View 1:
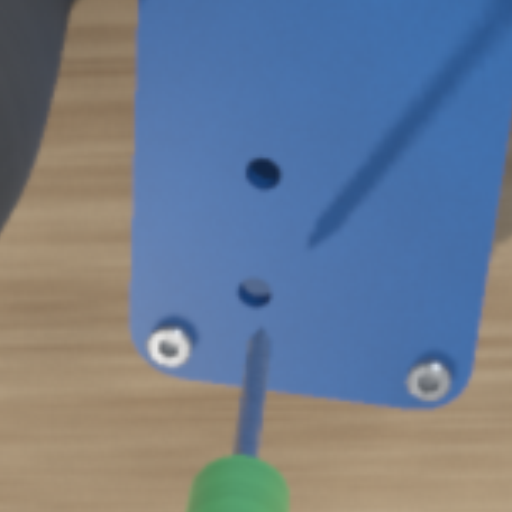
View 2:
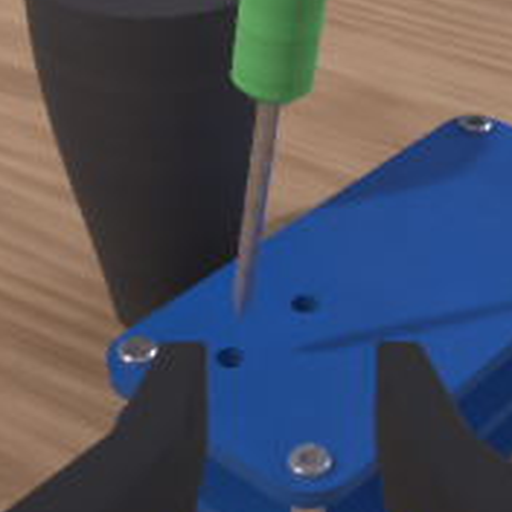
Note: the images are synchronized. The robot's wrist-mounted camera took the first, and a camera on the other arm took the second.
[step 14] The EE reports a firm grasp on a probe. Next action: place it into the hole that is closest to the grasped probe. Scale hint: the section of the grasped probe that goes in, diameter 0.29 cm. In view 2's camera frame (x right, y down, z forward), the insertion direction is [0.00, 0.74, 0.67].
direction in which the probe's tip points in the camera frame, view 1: [-0.06, -0.44, 0.89]
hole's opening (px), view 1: (254, 293)
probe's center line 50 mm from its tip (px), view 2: (283, 2)
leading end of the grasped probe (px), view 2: (239, 320)
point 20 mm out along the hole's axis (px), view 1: (227, 375)
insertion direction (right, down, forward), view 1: [0.04, -0.51, 0.86]
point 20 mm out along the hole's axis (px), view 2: (226, 250)
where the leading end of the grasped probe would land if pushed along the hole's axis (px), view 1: (272, 295)
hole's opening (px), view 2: (230, 357)
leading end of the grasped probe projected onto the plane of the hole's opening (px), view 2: (241, 364)
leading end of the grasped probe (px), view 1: (261, 328)
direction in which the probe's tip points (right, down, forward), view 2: [-0.13, 0.74, 0.66]
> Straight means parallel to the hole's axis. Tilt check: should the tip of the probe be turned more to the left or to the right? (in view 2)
right
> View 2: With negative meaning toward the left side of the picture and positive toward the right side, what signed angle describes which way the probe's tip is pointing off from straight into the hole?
-7°
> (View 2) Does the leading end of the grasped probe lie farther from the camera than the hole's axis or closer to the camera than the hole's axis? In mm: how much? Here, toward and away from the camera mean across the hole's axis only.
closer, 1.6 mm
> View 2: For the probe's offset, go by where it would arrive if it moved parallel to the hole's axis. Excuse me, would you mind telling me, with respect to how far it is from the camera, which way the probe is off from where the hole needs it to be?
Too near the camera
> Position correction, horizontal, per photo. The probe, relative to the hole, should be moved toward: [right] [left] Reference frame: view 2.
Left
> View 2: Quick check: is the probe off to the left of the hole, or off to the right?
It's off to the right.
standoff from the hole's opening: 8.5 mm
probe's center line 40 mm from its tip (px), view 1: (239, 500)
